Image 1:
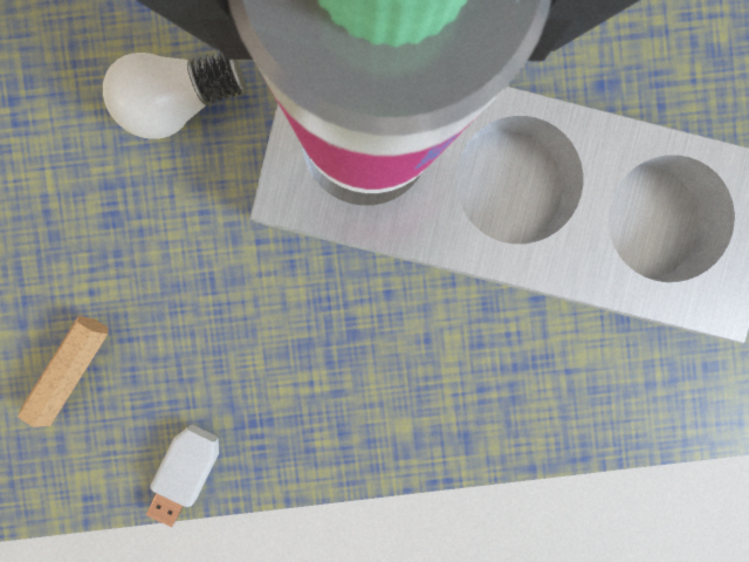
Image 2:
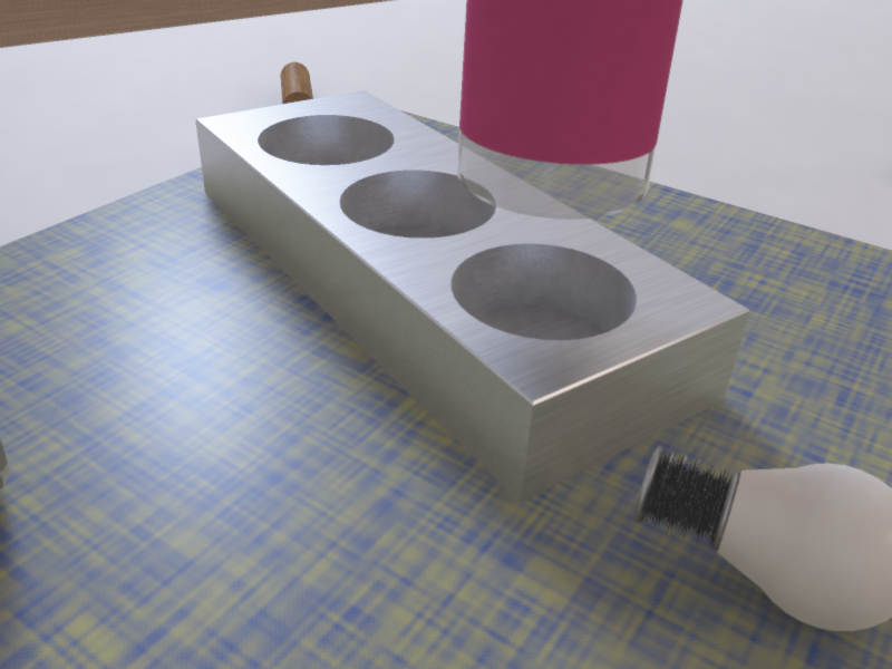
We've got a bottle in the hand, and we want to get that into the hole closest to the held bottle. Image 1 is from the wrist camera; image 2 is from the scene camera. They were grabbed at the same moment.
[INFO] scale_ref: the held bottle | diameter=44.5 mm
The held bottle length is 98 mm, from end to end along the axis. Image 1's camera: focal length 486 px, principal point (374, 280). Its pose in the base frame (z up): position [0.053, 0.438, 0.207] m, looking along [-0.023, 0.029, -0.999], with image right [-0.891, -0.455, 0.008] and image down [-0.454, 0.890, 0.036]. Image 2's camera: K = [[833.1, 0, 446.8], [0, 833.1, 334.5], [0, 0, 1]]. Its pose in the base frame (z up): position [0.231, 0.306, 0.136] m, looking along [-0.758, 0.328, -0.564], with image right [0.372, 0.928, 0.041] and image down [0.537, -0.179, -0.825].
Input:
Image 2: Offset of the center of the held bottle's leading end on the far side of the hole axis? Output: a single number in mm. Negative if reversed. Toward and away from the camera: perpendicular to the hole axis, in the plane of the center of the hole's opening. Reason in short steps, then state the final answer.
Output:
Image 2: leading end at (550, 184), hole at (543, 287)
Image 1: leading end at (371, 120), hole at (366, 141)
Let g be the gap along the axis, d the offset away from image 2's camera, and s the offset to the right in image 2
s ≈ -1.2 mm
In image 2 it looks 24.1 mm out along the axis: 0.86 g + 0.51 d = 24.1
In image 1 it looks 6.0 mm out along the axis: 0.24 g - 0.84 d - 0.49 s = 6.0
Solving: g = 27.2 mm, d = 1.3 mm
So: 1.3

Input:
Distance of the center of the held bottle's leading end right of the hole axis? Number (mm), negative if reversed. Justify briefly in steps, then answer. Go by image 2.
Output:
Leading end at (550, 184), hole at (543, 287)
Gap along the axis ≈ 27.2 mm
Pushed straight in, it lands at (538, 284)
Its miss has a component of 4.7 px left
Scale that way ≈ 3.98 px/mm
Offset = 4.7 / 3.98 = 1.2 mm
So: -1.2

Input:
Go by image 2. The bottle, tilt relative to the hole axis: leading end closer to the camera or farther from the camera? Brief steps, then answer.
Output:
Leading end at (550, 184)
30 mm back along its center line: (566, 53)
If it were straight, that would be at (566, 55)
The difference has a component of 2.2 px farther from the camera
At about 1.3 px/mm, that's 2.2 / 1.3 = 1.7 mm
Its upper end leans asin(1.7 / 30) = 3° that way, so its leading end points closer to the camera
So: closer

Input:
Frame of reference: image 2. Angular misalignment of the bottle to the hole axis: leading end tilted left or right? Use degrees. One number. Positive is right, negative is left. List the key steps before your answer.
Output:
Leading end at (550, 184)
30 mm back along its center line: (566, 53)
If it were straight, that would be at (566, 55)
The difference has a component of 0.1 px left
At about 4.67 px/mm, that's 0.1 / 4.67 = 0.0 mm
Its upper end leans asin(0.0 / 30) = 0° that way
So: 0

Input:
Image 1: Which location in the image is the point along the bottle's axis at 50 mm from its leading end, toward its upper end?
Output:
(378, 60)

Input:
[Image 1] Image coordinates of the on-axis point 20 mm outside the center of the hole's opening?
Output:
(365, 125)

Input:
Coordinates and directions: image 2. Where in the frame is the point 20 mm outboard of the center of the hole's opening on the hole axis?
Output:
(552, 215)

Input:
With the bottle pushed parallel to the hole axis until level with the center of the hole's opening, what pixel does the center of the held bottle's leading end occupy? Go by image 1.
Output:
(371, 142)

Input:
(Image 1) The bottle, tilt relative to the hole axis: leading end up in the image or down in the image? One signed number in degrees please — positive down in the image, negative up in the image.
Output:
-3

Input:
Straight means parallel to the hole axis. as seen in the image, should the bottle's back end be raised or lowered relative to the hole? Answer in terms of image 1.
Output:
it should be raised.
